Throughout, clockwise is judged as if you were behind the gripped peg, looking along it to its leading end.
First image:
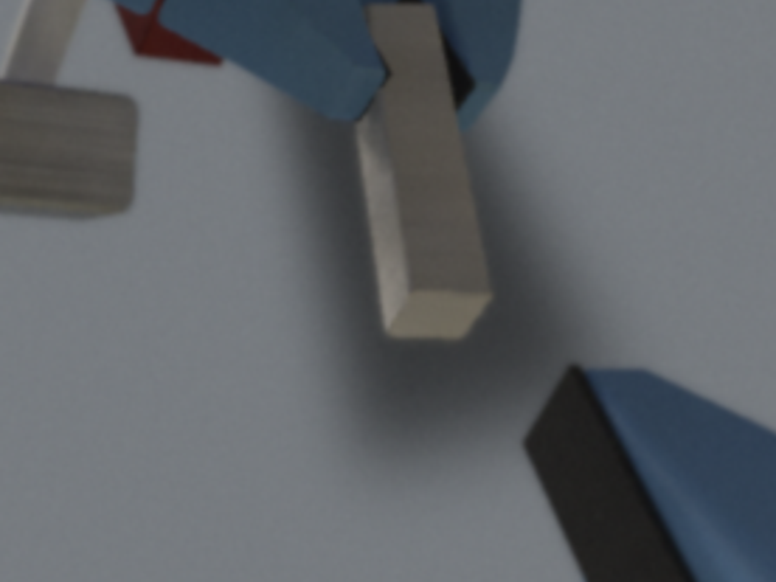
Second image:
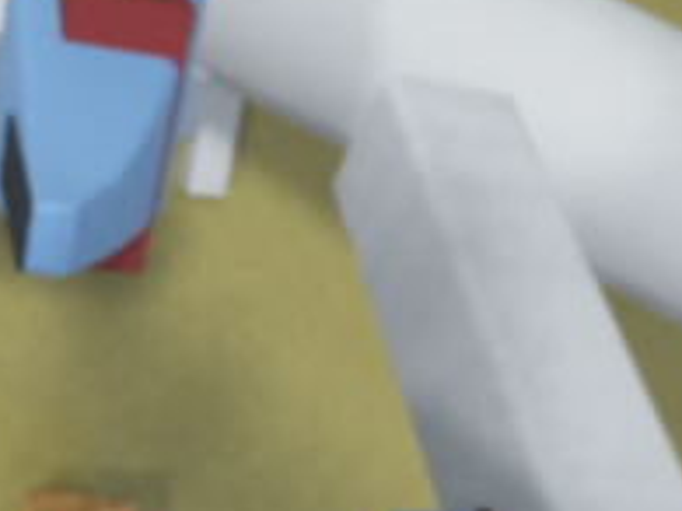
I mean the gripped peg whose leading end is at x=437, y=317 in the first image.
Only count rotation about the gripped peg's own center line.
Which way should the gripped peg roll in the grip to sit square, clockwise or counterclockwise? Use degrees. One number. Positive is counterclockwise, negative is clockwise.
18
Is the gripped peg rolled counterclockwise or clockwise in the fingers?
Clockwise
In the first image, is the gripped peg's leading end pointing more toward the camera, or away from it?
Toward
